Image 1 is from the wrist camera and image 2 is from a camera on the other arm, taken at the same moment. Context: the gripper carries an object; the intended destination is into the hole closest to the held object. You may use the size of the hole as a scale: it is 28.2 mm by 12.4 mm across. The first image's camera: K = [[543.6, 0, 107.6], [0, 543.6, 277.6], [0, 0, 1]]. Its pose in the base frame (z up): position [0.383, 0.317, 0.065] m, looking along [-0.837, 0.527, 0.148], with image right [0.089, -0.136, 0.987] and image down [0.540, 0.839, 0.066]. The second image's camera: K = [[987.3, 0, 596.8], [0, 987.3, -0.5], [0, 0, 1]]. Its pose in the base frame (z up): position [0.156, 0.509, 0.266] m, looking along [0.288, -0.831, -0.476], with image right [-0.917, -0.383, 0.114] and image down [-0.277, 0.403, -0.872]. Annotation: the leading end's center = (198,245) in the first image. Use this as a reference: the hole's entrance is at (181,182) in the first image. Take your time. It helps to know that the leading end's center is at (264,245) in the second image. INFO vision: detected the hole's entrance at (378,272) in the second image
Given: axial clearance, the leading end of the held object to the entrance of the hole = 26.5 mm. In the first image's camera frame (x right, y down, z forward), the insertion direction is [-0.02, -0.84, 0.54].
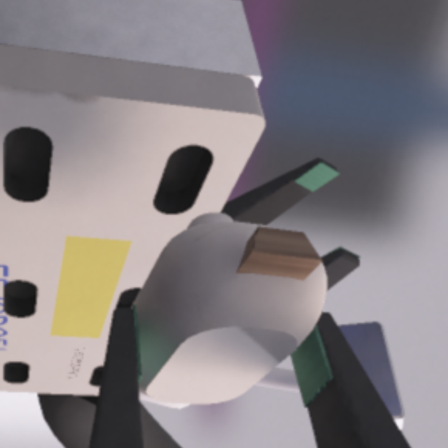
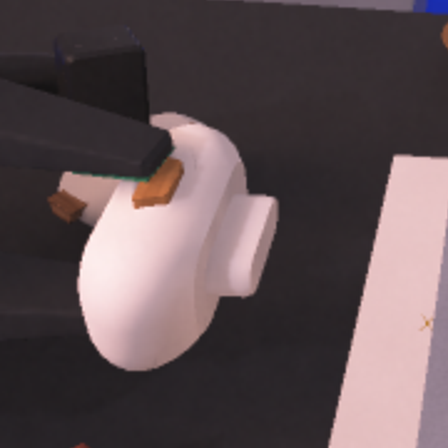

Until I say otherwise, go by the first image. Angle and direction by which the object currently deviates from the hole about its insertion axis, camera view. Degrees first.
4° clockwise
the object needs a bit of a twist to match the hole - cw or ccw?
ccw
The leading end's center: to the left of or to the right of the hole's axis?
Right
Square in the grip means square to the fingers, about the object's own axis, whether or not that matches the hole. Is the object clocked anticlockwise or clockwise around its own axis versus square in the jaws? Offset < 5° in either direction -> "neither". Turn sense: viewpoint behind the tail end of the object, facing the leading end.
Clockwise
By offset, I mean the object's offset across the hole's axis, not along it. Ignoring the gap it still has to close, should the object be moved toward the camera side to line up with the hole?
No
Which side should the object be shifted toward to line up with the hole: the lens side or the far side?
the far side
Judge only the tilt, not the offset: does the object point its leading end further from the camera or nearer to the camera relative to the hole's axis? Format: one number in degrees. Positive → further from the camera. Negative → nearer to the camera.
0
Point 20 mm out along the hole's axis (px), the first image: (189,241)
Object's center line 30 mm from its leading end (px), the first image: (214,363)
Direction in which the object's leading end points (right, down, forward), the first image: [-0.02, -0.84, 0.54]
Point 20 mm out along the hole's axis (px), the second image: (286,267)
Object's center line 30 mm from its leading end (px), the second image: (126,237)
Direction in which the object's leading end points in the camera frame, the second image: [0.99, 0.08, 0.09]
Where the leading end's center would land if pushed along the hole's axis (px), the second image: (383,251)
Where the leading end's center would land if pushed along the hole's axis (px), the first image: (186,163)
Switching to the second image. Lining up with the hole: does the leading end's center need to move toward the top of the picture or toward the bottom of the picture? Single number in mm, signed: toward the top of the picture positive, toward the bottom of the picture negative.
-4.5
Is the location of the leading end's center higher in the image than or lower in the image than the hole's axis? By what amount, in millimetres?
Higher, 4.5 mm
